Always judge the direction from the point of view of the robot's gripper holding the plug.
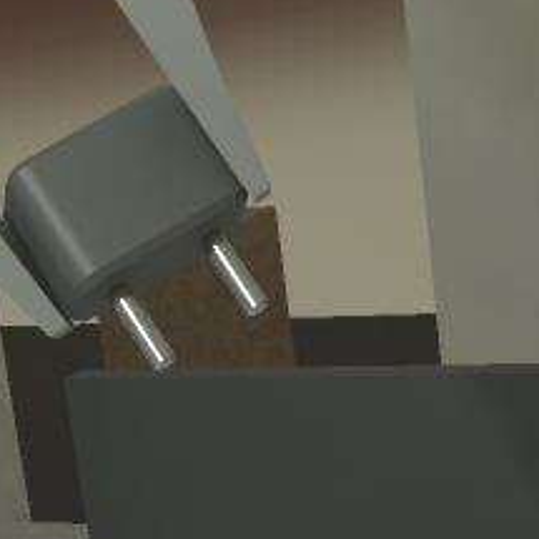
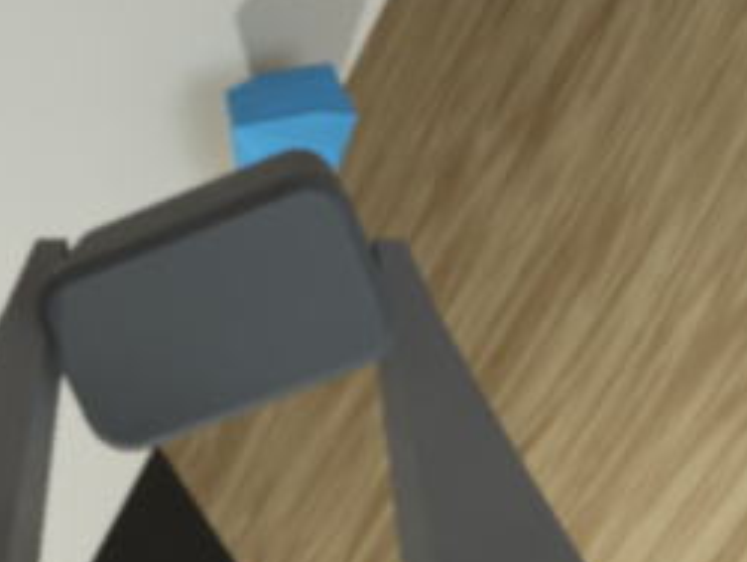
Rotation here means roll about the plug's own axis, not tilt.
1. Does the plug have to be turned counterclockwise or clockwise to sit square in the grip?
clockwise
